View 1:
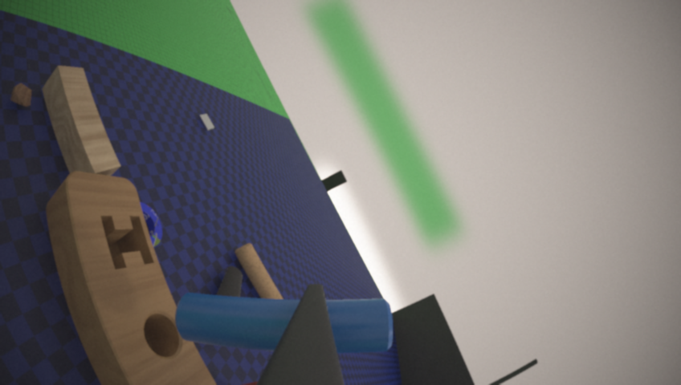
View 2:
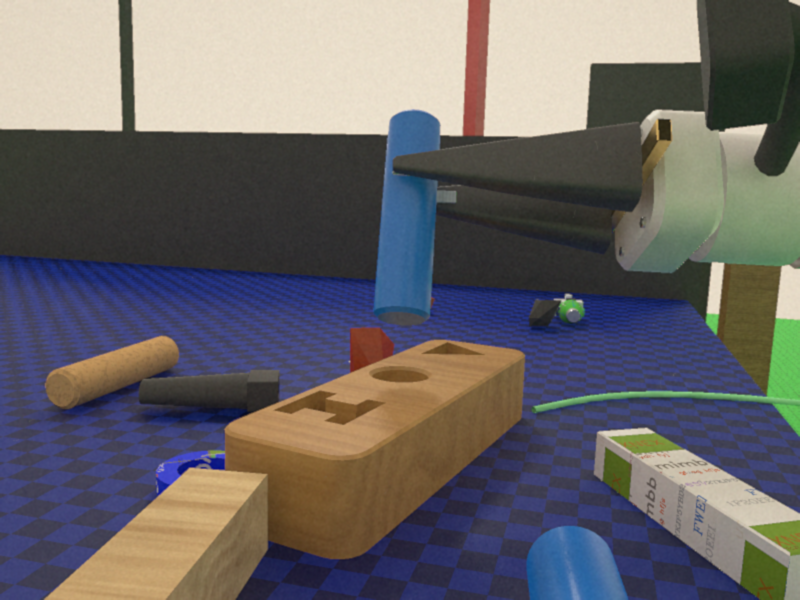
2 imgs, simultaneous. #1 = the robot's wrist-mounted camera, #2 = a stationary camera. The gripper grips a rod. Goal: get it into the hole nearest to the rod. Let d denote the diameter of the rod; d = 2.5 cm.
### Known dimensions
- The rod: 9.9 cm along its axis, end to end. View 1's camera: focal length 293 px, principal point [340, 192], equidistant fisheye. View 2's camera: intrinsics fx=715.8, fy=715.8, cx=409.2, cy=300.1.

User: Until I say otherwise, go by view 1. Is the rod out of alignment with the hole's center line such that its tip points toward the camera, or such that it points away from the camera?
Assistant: toward

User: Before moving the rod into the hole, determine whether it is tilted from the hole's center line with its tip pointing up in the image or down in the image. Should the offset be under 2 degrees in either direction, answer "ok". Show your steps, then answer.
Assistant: Tip at [185, 316]
50 mm back along its center line: [281, 325]
If it were straight, that would be at [262, 285]
The difference has a component of 45.1 px down in the image
At about 2.24 px/mm, that's 45.1 / 2.24 = 20.1 mm
Its tail end leans asin(20.1 / 50) = 24° that way, so its tip points up in the image
So: up

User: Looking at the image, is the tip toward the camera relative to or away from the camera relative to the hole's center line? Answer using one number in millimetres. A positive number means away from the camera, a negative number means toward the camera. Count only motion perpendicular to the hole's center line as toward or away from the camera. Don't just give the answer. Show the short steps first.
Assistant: View 1: tip at [185, 316], hole at [163, 334]
View 2: tip at [401, 318], hole at [400, 373]
Let g be the gap along the axis, d the offset away from view 1's camera, and s the offset downward in view 1
s ≈ -5.3 mm
In view 1 it looks 14.6 mm out along the axis: 0.63 g + 0.77 d + 0.02 s = 14.6
In view 2 it looks 24.1 mm out along the axis: 0.97 g + 0.13 d + 0.22 s = 24.1
Solving: g = 26.4 mm, d = -2.5 mm
So: -2.5

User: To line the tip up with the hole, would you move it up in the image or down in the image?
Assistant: down
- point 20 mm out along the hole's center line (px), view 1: [185, 327]
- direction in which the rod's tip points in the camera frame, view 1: [-1.00, 0.02, 0.01]
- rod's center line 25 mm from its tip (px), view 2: [405, 265]
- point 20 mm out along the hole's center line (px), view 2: [401, 330]
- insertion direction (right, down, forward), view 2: [-0.03, 0.99, 0.16]
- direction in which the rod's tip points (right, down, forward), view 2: [-0.06, 0.95, -0.30]
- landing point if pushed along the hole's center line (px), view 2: [399, 377]
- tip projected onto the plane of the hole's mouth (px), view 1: [156, 327]
